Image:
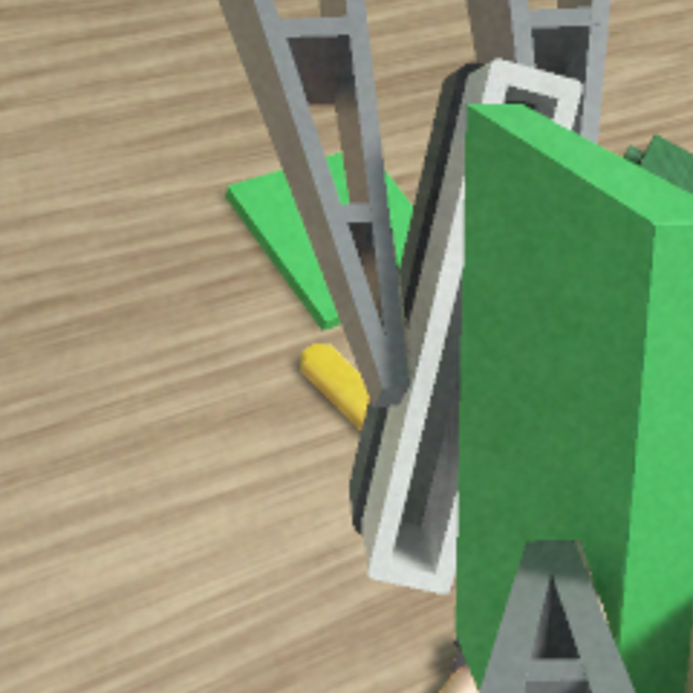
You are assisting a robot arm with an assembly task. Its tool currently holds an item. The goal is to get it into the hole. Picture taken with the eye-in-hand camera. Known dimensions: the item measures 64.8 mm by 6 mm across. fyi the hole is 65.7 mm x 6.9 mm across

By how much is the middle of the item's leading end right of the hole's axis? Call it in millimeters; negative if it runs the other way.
-0.7

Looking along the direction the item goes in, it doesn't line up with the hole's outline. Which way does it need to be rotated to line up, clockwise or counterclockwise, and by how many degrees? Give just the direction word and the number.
clockwise 14.3
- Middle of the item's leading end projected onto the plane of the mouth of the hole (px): (464, 363)
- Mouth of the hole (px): (469, 343)

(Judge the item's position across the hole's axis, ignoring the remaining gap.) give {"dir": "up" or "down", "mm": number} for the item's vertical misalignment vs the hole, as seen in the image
{"dir": "down", "mm": 2.7}

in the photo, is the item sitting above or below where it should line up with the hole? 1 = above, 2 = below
2
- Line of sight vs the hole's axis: 9.4°
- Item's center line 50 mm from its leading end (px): (589, 557)
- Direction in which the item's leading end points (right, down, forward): [-0.15, -0.46, 0.87]

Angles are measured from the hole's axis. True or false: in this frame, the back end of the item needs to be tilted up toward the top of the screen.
True

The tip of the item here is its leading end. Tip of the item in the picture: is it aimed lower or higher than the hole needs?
higher

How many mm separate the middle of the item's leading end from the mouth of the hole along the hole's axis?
Unclear from nearly end-on: about 7 to 27 mm. A side view would settle it.
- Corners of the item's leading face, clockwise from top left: (465, 103), (519, 103), (499, 627), (454, 630)
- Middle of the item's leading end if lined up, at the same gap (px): (490, 367)

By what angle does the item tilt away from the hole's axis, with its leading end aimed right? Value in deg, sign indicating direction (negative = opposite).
-4.2
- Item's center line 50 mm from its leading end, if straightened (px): (552, 481)
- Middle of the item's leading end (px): (484, 390)

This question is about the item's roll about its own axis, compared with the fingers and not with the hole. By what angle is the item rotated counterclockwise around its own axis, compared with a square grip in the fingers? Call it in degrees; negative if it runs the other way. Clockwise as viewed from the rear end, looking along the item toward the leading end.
-0.8
